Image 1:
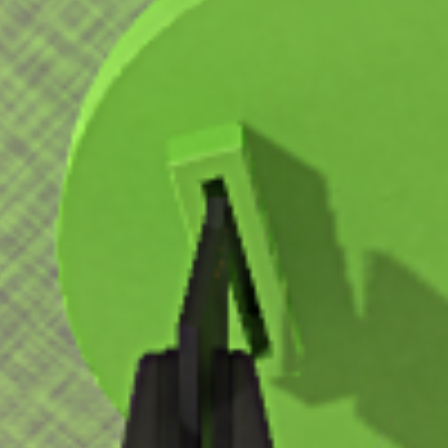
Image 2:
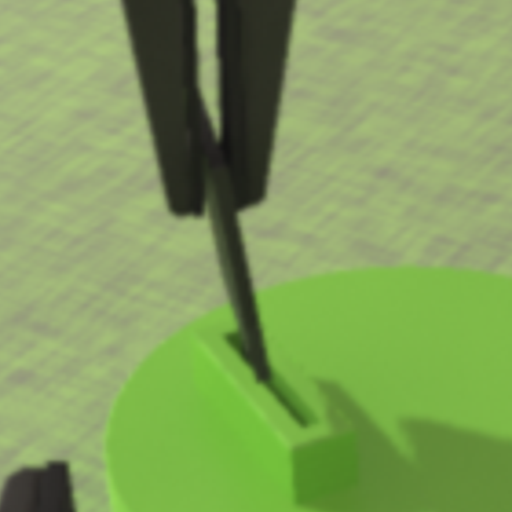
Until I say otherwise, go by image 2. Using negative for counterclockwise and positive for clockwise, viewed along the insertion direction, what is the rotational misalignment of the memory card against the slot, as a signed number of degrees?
+15°
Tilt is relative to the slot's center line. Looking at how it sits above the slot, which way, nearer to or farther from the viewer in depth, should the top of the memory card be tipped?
Away from the viewer
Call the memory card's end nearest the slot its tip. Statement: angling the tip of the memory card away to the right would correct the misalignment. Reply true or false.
false
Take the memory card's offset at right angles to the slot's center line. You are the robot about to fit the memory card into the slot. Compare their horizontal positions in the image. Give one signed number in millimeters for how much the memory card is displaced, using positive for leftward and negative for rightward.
+2.5 mm
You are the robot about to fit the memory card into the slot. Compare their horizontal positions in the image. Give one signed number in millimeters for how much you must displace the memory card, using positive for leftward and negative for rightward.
-2.5 mm
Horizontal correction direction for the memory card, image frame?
right
